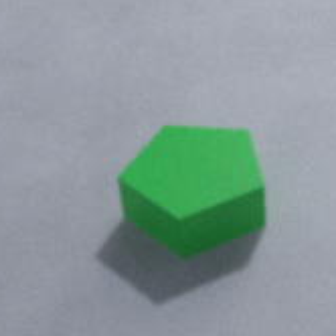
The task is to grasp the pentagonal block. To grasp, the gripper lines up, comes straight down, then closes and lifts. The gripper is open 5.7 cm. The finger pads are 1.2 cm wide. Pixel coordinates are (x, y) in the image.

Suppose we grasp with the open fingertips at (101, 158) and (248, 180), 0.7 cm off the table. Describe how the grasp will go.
A finger hits the pentagonal block on the way in.
